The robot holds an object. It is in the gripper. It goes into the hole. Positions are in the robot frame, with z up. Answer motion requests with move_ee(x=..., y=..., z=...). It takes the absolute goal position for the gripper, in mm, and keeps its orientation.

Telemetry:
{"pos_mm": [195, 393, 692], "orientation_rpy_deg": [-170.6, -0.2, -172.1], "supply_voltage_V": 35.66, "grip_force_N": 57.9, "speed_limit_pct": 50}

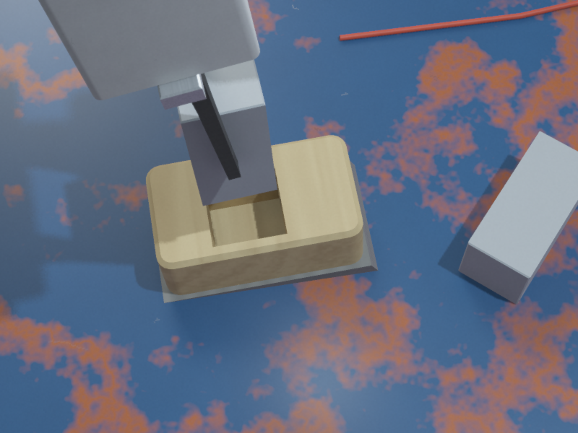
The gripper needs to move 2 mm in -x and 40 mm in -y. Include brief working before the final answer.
Now at [195, 393, 692]
Move by [-2, -40, 0]
x: 195 - 2 = 193
y: 393 - 40 = 353
z: 692 + 0 = 692
So: move_ee(x=193, y=353, z=692)
